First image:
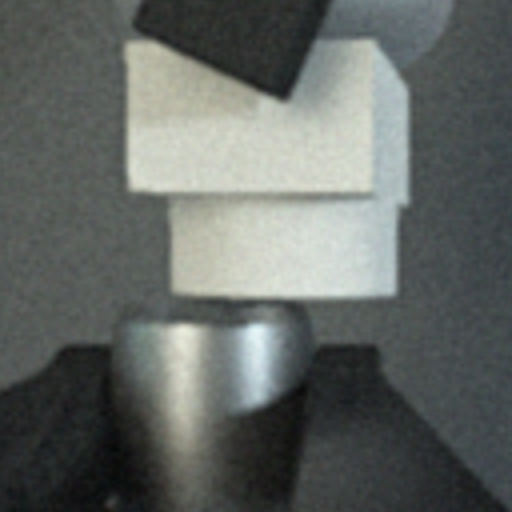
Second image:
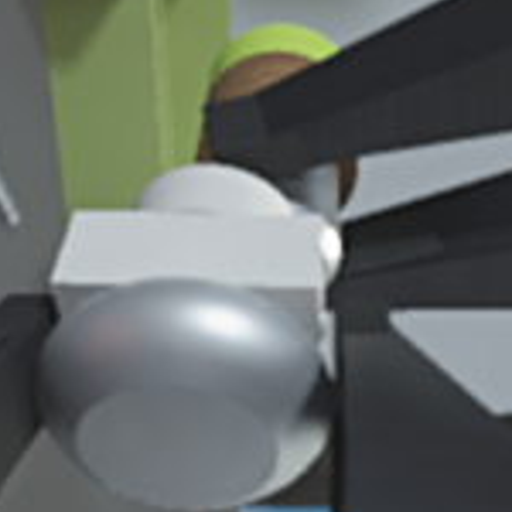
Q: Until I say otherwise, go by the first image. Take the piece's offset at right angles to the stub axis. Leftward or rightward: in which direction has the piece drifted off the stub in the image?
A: Rightward
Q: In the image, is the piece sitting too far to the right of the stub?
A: Yes
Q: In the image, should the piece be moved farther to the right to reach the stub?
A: No
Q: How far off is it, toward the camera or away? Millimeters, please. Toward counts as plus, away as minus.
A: -7.1 mm
